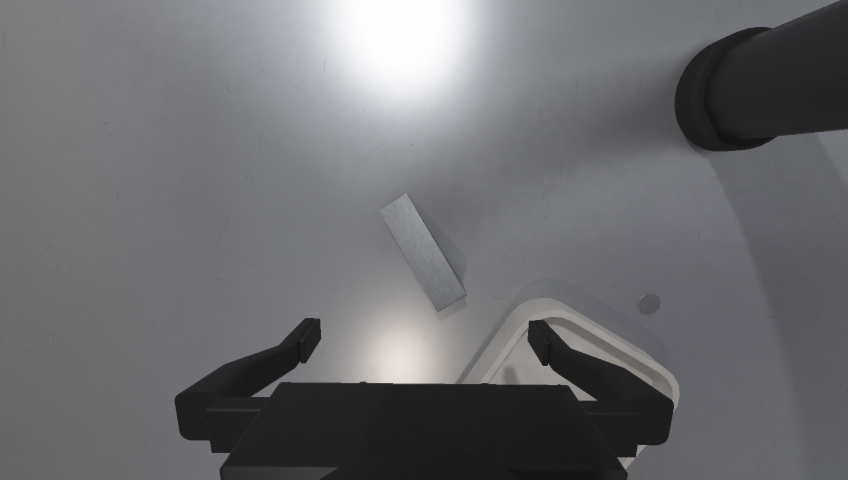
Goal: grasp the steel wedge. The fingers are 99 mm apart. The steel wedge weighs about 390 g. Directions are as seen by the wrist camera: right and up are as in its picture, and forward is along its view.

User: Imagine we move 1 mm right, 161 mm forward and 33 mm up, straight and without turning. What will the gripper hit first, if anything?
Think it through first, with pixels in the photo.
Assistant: Path of the gripper's tip: [424, 329] to [424, 250]
Height above the table: 147 mm to -17 mm
After 148 mm, a finger hits the table at [481, 249].
Answer: The table
